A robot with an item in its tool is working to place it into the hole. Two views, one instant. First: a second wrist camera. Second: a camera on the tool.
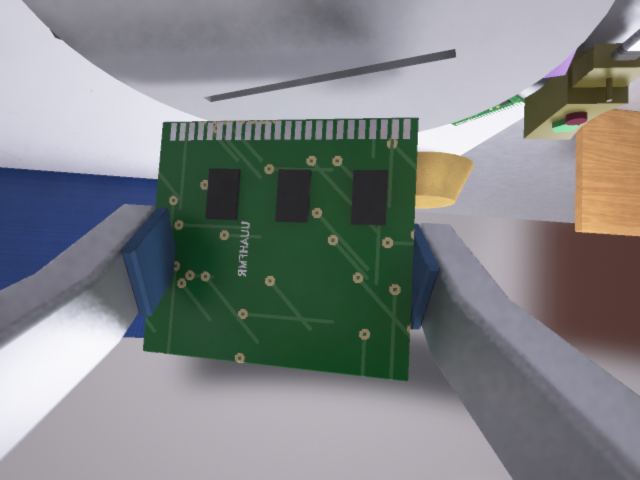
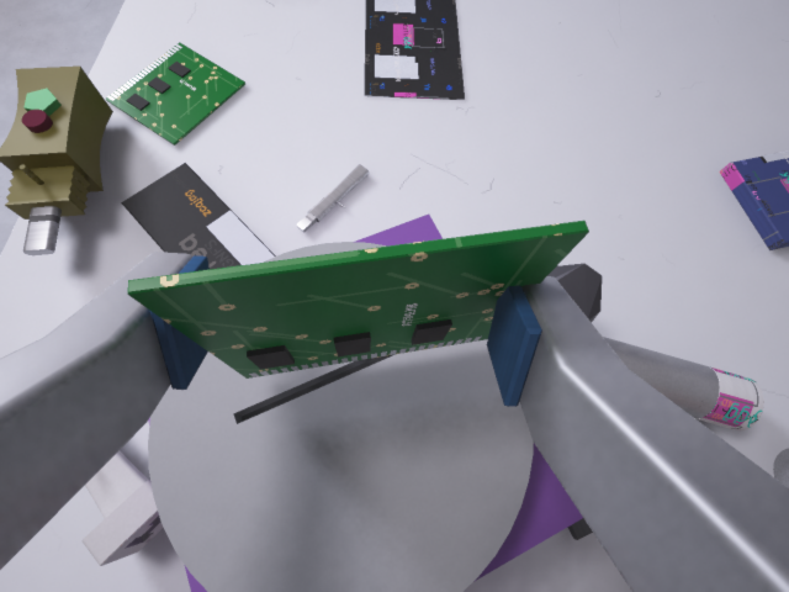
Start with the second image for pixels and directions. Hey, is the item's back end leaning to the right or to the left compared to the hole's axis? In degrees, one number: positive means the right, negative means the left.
0
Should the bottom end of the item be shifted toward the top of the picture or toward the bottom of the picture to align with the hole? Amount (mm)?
Down, 1.6 mm
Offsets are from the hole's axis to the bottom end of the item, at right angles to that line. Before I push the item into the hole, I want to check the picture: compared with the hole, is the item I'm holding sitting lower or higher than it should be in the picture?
higher
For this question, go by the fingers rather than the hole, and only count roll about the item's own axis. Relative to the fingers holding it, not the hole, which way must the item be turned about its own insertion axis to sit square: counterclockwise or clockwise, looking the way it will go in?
Clockwise
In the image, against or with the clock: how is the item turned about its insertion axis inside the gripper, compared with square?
against the clock
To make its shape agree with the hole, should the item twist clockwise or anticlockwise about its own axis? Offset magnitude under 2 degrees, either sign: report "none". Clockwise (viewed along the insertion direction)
Anticlockwise
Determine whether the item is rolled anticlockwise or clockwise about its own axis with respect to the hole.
Clockwise
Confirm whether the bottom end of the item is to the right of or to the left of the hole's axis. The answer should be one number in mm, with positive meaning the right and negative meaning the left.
+5.0
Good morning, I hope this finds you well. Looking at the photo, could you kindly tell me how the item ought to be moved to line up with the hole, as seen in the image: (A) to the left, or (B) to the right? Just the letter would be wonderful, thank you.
A
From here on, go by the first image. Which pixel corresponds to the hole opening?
(310, 80)
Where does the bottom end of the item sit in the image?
(283, 120)
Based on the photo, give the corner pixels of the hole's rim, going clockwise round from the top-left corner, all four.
(202, 97), (455, 48), (456, 57), (210, 102)
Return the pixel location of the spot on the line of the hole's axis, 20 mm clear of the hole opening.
(304, 184)
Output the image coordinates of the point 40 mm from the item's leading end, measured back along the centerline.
(269, 330)
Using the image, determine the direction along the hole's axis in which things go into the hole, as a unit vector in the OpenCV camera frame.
[0.06, -1.00, 0.06]
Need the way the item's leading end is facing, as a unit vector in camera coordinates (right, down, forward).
[0.06, -1.00, 0.06]
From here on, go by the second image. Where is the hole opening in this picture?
(347, 369)
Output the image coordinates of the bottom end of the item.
(370, 355)
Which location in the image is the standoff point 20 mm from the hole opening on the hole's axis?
(342, 347)
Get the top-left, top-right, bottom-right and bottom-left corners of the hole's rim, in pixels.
(233, 413), (446, 321), (450, 330), (236, 424)
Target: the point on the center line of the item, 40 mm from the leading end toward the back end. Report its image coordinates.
(371, 277)
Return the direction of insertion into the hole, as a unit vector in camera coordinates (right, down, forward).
[-0.06, 0.37, 0.93]
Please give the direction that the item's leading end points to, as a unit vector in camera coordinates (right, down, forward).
[-0.06, 0.37, 0.93]
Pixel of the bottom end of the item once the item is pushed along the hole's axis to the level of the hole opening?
(369, 362)
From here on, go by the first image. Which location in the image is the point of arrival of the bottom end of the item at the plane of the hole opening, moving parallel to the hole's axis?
(285, 83)
